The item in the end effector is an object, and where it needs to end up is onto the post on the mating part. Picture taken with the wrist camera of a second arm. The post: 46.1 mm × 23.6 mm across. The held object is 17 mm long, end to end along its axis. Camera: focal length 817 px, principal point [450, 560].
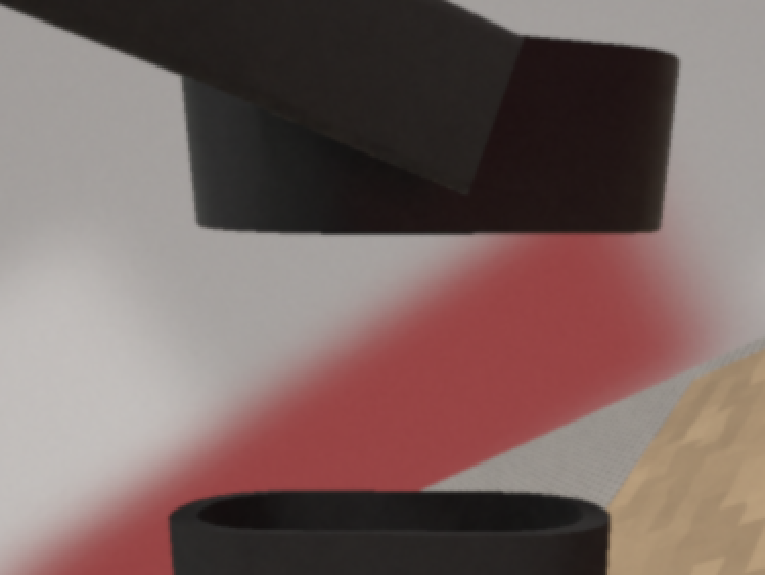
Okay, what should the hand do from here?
Swing the object's back end 10 degrees to the far side, pivoting on its leading end. Twist it 24 degrees clockwise, as seen from its back end. Shift the object 5.1 mm left and 12.1 mm to the near side. Then push it straight on.
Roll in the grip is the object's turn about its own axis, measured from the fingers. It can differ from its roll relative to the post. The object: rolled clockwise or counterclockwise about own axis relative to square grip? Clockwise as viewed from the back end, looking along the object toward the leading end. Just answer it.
Counterclockwise
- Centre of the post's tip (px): [392, 509]
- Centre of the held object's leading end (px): [438, 227]
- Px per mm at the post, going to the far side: 1.8
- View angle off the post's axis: 79 degrees
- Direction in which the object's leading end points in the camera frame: [-0.02, 0.91, 0.42]
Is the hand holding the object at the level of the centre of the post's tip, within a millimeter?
No
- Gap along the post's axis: 29.9 mm
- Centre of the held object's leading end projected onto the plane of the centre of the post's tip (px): [437, 490]
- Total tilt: 10 degrees
